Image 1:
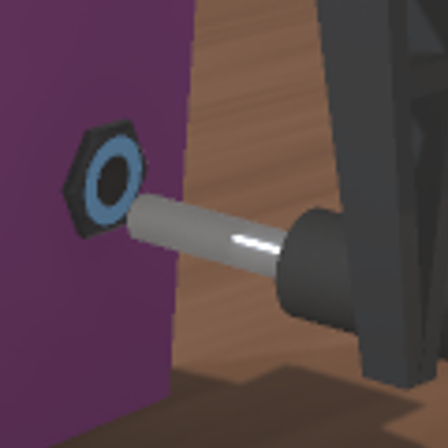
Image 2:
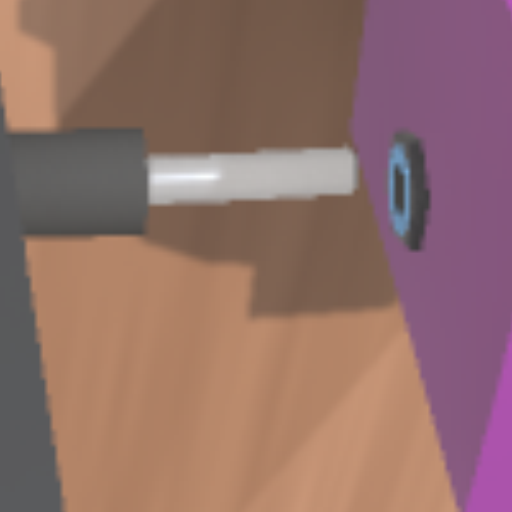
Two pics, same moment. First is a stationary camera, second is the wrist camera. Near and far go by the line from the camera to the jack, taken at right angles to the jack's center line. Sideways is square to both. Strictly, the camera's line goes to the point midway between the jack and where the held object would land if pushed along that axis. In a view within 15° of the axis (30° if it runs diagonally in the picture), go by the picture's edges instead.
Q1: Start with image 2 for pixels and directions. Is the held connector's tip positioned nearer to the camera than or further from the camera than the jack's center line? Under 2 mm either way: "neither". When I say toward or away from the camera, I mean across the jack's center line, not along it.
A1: neither
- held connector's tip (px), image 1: [136, 214]
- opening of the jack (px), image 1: [112, 180]
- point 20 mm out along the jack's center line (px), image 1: [301, 232]
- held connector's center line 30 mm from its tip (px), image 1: [428, 295]
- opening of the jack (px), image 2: [399, 190]
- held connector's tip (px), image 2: [355, 169]
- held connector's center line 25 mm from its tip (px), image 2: [57, 183]
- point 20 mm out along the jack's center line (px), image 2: [161, 204]
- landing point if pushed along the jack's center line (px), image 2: [395, 166]
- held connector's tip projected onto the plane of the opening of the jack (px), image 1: [104, 205]
